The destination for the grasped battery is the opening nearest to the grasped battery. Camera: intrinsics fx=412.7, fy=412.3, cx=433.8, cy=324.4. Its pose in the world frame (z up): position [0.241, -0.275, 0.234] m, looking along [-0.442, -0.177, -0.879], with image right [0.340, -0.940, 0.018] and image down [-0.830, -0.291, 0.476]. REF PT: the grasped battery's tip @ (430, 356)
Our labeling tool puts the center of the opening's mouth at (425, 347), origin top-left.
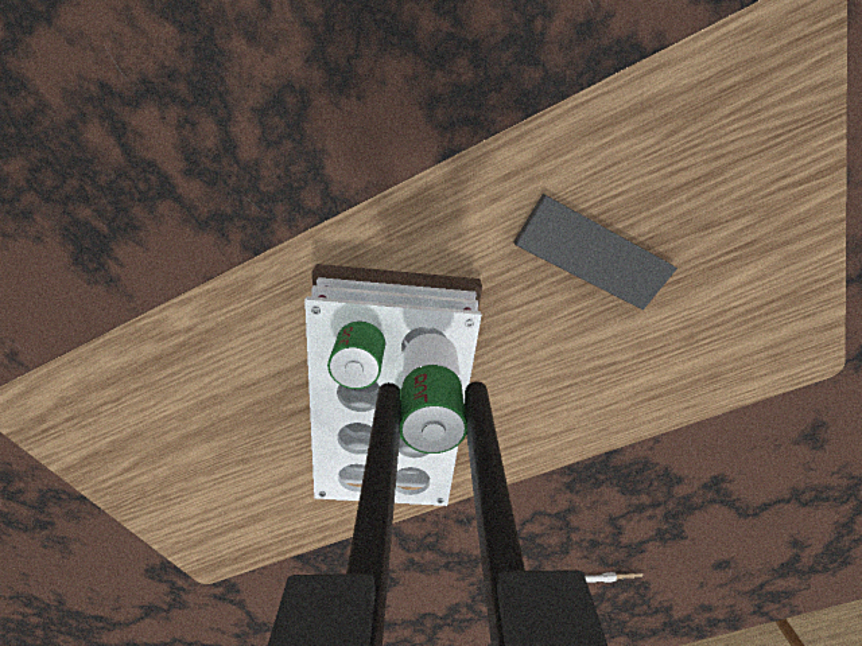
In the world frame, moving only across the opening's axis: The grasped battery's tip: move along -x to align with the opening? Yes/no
yes

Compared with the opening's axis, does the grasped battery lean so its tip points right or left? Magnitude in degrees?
1° left

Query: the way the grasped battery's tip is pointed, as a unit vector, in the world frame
[0.02, 0.02, -1.00]

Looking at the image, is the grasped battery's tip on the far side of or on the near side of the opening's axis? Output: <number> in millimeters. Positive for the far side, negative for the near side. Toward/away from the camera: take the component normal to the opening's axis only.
-10

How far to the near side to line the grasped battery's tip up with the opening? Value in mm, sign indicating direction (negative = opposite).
-10

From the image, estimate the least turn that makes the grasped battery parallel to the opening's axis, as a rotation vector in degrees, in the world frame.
[-1, 1, 0]

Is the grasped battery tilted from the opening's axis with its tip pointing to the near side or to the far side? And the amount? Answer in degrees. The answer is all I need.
1° to the near side

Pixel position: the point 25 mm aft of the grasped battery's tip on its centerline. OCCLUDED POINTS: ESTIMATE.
(431, 388)

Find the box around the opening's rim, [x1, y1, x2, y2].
[401, 326, 449, 368]

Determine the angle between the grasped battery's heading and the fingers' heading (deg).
2

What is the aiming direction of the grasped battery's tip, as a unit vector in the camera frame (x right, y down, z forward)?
[-0.03, -0.50, 0.87]

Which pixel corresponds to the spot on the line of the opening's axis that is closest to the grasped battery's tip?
(425, 372)

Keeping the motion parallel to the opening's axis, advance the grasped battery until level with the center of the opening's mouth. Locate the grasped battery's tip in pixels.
(430, 332)
